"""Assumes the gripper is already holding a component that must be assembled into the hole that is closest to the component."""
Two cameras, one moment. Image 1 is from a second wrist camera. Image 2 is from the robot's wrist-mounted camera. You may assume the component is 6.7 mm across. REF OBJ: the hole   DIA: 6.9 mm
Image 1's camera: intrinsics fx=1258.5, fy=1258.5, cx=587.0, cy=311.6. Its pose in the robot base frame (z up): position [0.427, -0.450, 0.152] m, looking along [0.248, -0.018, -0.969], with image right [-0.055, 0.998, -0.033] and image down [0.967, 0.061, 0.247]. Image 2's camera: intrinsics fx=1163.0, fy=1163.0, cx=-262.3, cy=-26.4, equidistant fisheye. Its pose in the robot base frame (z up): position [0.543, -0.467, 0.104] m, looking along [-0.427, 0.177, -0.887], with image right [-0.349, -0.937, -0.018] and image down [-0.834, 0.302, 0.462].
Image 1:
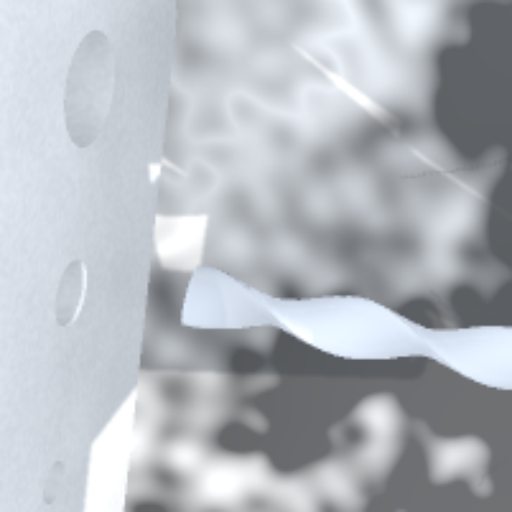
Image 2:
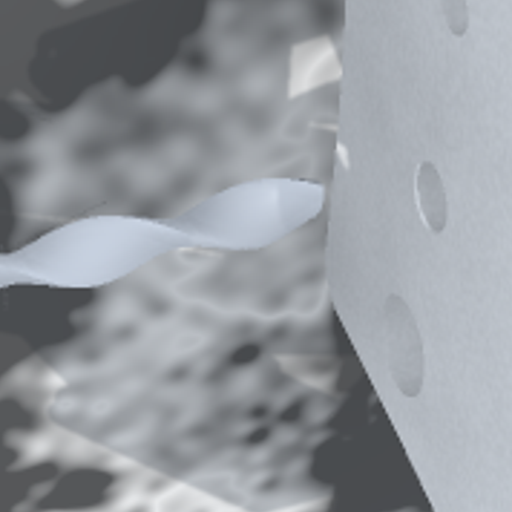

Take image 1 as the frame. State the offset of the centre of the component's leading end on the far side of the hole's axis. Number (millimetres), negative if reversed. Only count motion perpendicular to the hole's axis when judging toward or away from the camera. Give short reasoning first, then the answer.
Image 1: leading end at (190, 294), hole at (71, 293)
Image 2: leading end at (314, 199), hole at (430, 197)
Let g be the gap along the axis, d the offset away from image 1's camera, and s the offset downward in image 1
s ≈ -2.3 mm
In image 1 it looks 11.6 mm out along the axis: 0.93 g + 0.36 d = 11.6
In image 2 it looks -2.7 mm across the axis (down is positive): -0.89 d - 0.47 s = -2.7
Solving: g = 10.8 mm, d = 4.2 mm
Answer: 4.2
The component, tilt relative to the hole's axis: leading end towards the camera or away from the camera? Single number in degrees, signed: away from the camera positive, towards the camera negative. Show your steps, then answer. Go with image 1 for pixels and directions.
If it were straight, the component would be seen about 74° from end-on
It's seen about 73° from end-on
Its tail end leans 74 - 73 = 1° towards the camera, so its leading end points away from the camera
Answer: 1
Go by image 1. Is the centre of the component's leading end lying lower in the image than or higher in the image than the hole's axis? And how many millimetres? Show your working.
Leading end at (190, 294), hole at (71, 293)
Gap along the axis ≈ 10.8 mm
Pushed straight in, it lands at (91, 275)
Its miss has a component of 22.1 px up in the image
Scale that way ≈ 9.48 px/mm
Offset = 22.1 / 9.48 = 2.3 mm
Answer: higher, 2.3 mm
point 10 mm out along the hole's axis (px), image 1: (166, 312)
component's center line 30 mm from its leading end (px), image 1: (463, 349)
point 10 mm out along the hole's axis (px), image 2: (340, 220)
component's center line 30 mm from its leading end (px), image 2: (26, 266)
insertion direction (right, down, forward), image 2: [0.98, -0.19, -0.12]
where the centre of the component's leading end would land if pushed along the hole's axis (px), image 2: (408, 175)
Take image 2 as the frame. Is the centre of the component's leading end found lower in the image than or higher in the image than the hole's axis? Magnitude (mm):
higher, 2.7 mm
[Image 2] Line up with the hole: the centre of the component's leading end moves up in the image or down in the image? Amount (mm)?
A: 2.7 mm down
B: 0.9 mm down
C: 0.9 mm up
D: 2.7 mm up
A
